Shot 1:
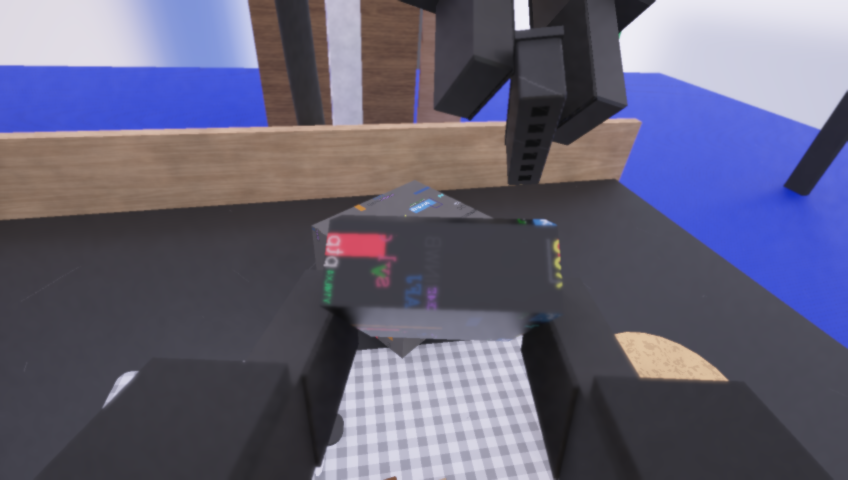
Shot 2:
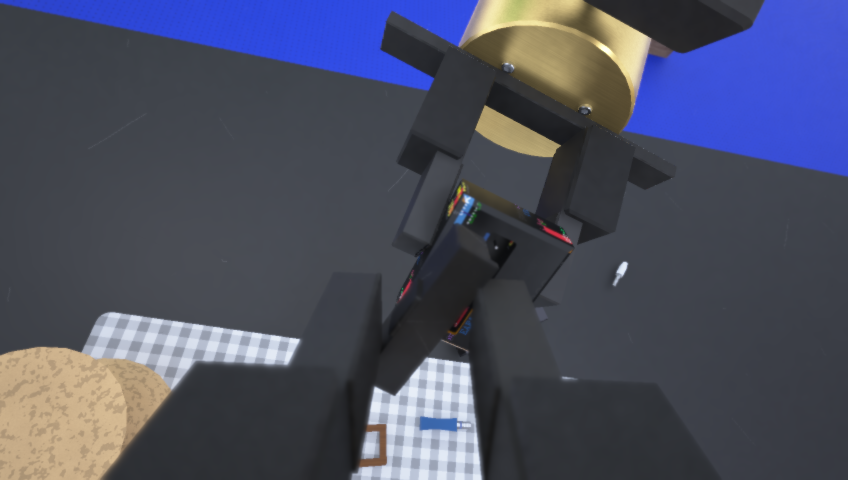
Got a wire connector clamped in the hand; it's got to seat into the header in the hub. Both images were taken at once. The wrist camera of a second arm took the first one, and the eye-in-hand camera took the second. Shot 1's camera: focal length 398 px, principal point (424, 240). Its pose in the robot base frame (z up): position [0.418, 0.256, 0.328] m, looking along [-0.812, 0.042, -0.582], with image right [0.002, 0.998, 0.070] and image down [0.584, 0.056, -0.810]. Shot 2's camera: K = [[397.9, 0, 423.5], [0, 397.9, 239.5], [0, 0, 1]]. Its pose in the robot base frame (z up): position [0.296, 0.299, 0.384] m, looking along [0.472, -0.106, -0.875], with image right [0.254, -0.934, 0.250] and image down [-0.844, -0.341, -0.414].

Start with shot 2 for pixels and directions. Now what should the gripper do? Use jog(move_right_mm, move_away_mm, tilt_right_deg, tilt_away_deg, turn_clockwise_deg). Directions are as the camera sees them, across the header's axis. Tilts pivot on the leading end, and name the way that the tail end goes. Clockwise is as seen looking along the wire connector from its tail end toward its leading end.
jog(12.8, 14.5, -2, 2, -6)

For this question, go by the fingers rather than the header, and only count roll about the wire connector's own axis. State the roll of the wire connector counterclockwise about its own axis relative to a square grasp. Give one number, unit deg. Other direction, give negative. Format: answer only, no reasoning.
-30
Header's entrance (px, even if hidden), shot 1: (449, 257)
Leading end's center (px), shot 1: (531, 150)
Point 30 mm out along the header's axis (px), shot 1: (451, 143)
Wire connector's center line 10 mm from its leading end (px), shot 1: (528, 112)
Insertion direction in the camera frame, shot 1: [-0.04, 0.95, -0.32]
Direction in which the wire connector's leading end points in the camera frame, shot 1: [-0.02, 0.96, -0.28]
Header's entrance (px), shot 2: (472, 287)
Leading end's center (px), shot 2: (426, 291)
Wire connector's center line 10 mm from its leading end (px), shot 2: (425, 315)
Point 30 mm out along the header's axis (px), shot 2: (478, 354)
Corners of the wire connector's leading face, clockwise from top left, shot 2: (456, 221), (486, 239), (400, 351), (372, 337)
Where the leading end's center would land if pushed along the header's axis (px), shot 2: (430, 246)
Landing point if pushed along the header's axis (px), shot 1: (536, 250)

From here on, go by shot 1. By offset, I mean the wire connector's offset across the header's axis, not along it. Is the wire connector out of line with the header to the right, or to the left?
right

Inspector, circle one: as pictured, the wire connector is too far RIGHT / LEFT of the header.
Right
